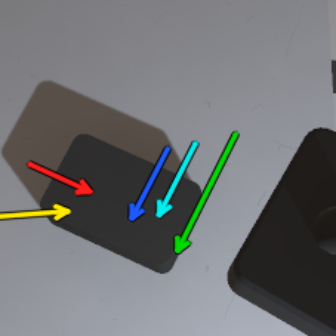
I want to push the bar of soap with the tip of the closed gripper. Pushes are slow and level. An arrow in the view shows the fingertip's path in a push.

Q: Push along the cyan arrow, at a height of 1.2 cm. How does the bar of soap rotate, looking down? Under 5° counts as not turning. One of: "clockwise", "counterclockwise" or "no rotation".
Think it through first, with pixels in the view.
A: The push goes from [195, 143] to [159, 214].
In the view, it goes mostly down.
The center of mass is at [123, 203].
The push's line passes right of the center of mass.
Pushing down, right of the center of mass, turns it clockwise.
Answer: clockwise
